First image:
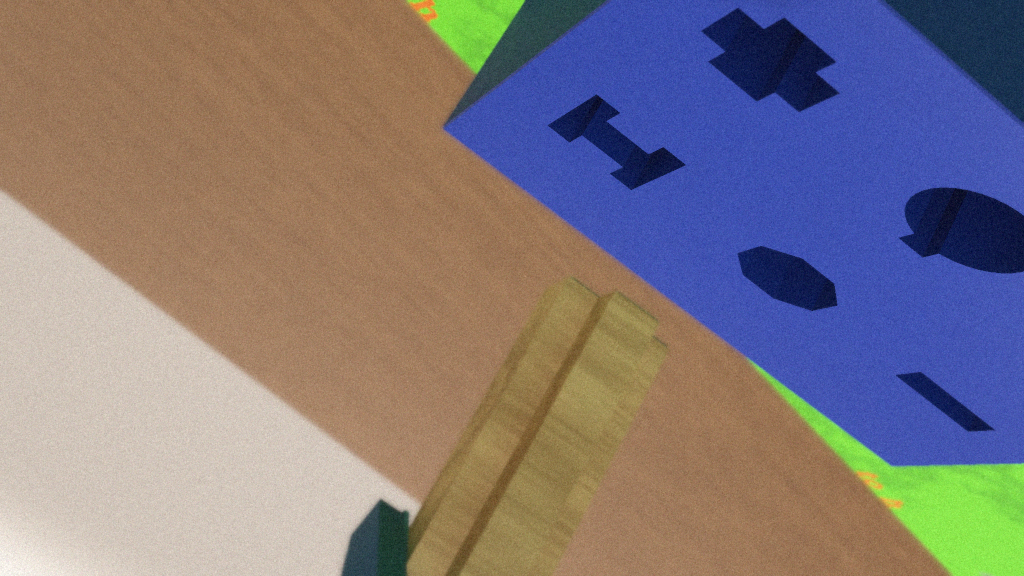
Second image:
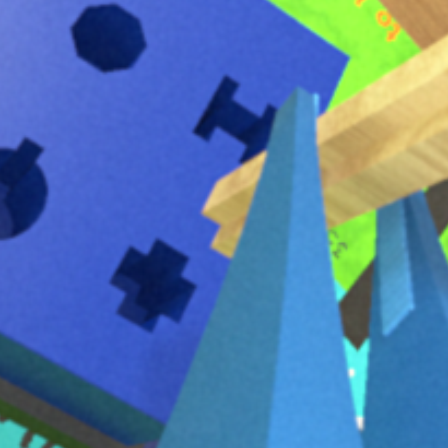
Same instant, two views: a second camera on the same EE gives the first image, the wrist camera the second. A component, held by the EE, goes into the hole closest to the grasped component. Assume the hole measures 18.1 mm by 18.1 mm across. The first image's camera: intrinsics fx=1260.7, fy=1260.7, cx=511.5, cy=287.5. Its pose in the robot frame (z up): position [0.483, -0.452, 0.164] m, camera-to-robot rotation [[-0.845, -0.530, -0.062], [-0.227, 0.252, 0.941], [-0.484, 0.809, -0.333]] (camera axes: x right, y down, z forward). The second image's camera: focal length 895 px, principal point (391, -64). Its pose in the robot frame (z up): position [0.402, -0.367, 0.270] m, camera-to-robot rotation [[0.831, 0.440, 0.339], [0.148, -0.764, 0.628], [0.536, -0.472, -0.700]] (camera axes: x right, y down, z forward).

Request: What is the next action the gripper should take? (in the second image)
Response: Shift the component 2 mm toward the bottom of the picture and 5 mm to the near side. Then slide it straight in.
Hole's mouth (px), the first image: (769, 61)
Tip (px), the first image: (608, 315)
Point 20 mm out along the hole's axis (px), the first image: (704, 179)
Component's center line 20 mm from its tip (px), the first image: (535, 450)
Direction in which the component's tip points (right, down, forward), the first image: [0.47, -0.80, 0.37]
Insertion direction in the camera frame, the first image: [0.48, -0.81, 0.33]
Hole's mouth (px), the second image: (154, 284)
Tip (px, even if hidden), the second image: (242, 218)
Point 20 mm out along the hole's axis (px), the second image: (188, 264)
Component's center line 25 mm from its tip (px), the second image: (301, 187)
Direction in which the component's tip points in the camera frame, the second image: [-0.52, 0.44, 0.73]
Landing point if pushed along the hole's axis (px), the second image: (166, 264)
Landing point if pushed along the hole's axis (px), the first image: (745, 71)
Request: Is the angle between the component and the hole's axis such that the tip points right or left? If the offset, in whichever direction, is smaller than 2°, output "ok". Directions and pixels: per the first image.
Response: ok
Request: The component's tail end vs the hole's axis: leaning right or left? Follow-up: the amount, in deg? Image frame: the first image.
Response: Right, 1°
